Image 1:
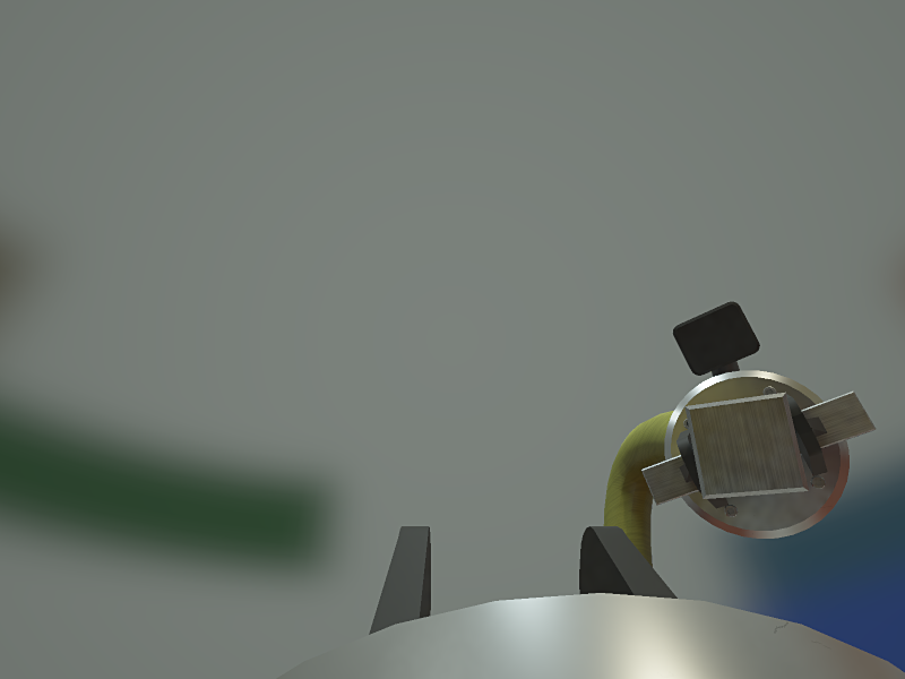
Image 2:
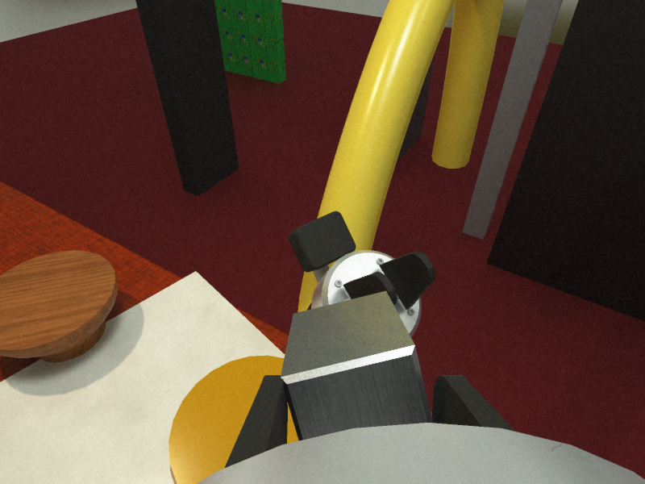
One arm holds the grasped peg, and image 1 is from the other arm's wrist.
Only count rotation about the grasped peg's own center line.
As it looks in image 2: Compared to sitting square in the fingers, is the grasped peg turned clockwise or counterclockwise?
Counterclockwise

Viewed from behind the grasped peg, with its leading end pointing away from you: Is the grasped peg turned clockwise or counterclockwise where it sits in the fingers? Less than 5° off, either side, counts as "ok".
Counterclockwise

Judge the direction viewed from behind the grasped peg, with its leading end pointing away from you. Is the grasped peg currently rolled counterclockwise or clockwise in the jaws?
Counterclockwise

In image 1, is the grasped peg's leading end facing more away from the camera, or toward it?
Toward

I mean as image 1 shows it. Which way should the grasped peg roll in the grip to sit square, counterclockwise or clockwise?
Counterclockwise
